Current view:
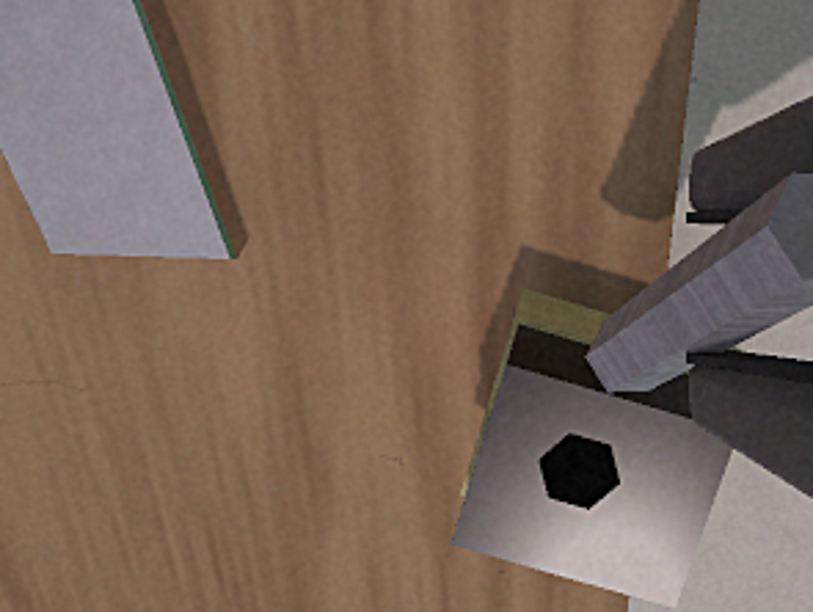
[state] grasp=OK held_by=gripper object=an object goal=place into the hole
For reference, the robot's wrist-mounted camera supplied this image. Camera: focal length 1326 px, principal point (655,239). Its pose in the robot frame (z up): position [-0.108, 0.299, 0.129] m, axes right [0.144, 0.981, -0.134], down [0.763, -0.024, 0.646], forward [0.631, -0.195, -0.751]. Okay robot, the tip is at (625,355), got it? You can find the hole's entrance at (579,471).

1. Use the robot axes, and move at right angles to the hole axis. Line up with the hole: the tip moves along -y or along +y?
-y
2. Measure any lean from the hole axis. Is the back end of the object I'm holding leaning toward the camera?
Yes.
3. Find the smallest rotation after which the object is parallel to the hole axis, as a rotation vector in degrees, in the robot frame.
[20, 28, 3]
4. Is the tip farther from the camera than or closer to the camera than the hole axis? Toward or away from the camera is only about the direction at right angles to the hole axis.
closer
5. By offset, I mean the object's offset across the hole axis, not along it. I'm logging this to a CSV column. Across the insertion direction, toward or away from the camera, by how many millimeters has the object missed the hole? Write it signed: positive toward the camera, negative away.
19.2
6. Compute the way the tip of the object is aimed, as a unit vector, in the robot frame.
[0.73, -0.46, -0.50]
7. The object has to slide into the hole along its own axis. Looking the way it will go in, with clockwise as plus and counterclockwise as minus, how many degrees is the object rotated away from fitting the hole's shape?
-17.4°
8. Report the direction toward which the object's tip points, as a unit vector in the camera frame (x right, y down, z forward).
[-0.28, 0.25, 0.93]
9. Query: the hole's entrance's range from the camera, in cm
16.9 cm
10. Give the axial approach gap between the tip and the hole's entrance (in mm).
8.6 mm
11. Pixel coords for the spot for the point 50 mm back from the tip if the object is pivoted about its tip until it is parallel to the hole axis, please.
(612,580)
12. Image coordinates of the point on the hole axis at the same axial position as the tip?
(575,503)
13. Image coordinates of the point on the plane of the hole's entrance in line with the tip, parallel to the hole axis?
(627,330)
